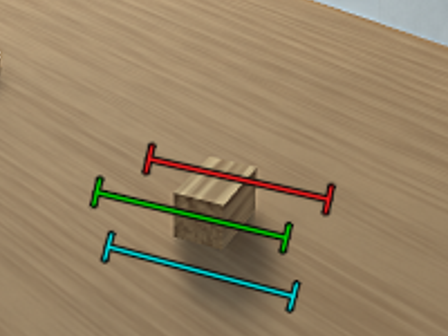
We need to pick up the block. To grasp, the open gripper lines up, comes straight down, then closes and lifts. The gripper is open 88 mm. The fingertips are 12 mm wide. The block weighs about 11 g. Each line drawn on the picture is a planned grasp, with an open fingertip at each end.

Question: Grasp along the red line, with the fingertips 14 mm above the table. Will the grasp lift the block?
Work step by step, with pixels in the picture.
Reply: Open fingertips: (149, 159) and (328, 199)
Way in: clear.
The fingers overlap it by 9 mm from their tips.
Width at the pads: 22 mm
Once gripped, the pads press on it head-on.
Weight: about 11 g
Center of mass: (215, 201), 17 mm horizontally from the middle of where it's gripped
The pads can hold that.
Answer: Yes.
